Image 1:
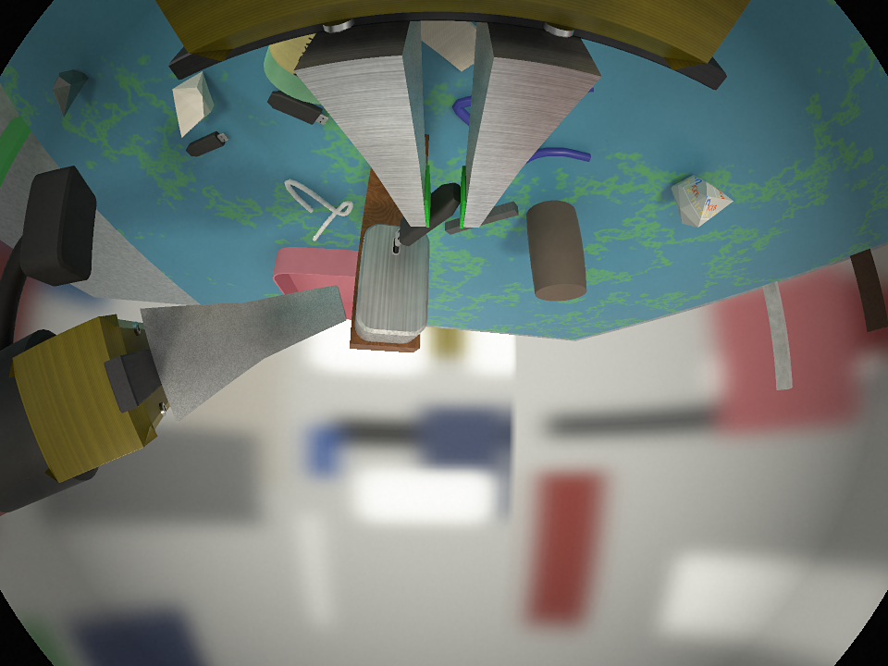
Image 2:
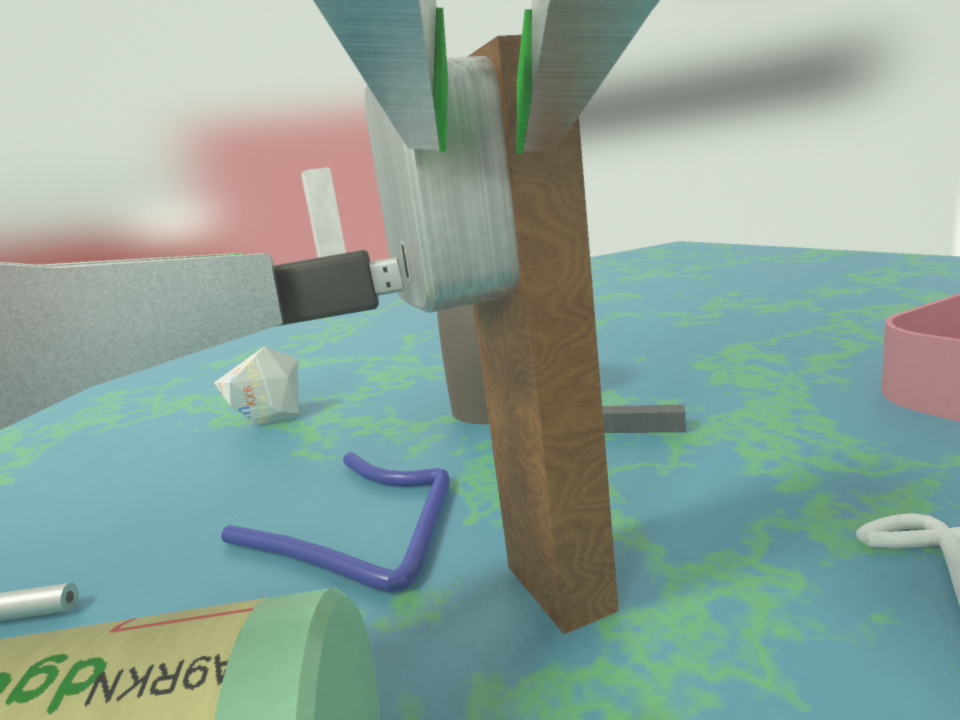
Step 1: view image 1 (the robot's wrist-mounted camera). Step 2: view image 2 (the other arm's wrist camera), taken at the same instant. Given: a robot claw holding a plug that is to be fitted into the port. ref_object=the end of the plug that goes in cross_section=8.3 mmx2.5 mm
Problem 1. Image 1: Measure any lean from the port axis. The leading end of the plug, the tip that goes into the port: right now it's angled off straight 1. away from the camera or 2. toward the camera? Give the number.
2

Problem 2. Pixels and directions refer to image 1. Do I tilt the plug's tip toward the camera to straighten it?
No.

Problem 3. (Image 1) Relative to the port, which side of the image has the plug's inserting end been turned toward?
Left

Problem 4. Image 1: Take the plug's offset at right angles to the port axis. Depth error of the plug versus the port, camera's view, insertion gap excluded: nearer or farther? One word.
farther

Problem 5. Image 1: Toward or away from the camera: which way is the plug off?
Away from the camera
